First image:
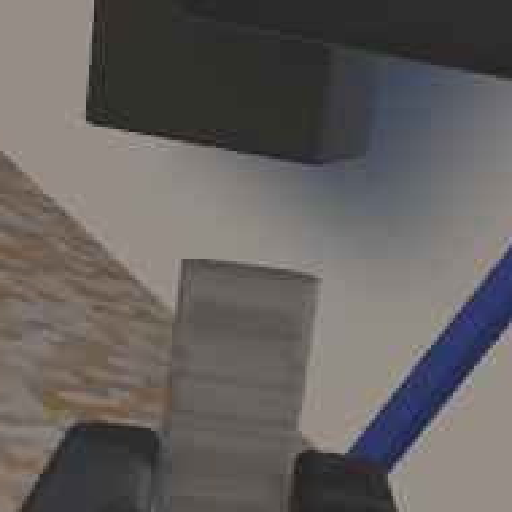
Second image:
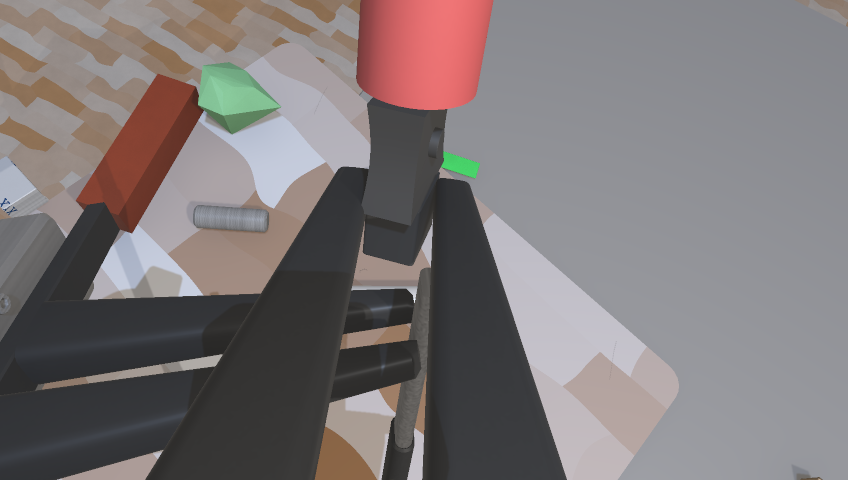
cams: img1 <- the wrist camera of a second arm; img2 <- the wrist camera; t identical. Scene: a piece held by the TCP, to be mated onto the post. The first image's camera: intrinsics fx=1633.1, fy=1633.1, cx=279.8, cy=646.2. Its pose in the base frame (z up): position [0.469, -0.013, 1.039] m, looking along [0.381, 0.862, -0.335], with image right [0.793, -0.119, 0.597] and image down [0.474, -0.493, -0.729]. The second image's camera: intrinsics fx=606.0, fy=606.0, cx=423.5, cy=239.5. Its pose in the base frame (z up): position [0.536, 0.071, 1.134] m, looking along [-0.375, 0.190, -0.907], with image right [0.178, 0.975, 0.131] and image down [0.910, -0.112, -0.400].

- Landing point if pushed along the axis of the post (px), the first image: [211, 285]
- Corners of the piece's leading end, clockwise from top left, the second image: [386, 212], [432, 224], [412, 268], [361, 254]
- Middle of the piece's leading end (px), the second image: [398, 238]
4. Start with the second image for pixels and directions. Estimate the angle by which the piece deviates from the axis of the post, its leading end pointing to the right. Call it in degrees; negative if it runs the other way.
1
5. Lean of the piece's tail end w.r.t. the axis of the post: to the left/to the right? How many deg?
Left, 1 degree
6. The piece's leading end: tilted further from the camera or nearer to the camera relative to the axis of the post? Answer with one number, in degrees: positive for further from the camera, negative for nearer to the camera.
0
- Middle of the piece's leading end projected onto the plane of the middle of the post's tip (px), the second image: [393, 273]
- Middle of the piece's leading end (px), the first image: [228, 140]
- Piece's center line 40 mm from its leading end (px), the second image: [422, 35]
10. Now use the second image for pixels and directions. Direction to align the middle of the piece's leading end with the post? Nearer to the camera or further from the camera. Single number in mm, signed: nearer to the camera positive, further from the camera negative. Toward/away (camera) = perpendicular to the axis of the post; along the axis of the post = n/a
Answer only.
1
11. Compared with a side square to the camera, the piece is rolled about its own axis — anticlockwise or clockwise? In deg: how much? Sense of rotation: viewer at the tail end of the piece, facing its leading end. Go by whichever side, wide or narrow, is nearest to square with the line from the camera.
Clockwise, 13 degrees
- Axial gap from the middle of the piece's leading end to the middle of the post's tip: 9 mm
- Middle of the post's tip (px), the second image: [431, 282]
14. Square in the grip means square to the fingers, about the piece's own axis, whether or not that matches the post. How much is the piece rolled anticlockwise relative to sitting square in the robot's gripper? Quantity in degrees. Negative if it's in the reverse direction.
-13
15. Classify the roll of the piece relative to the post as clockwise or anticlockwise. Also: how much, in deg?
Clockwise, 20 degrees
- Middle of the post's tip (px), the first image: [251, 270]
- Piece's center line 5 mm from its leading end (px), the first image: [238, 53]
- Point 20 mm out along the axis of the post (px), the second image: [446, 200]
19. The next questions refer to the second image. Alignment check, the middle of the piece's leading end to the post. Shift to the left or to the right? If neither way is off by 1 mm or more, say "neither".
Right
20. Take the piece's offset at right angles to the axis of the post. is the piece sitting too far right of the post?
no
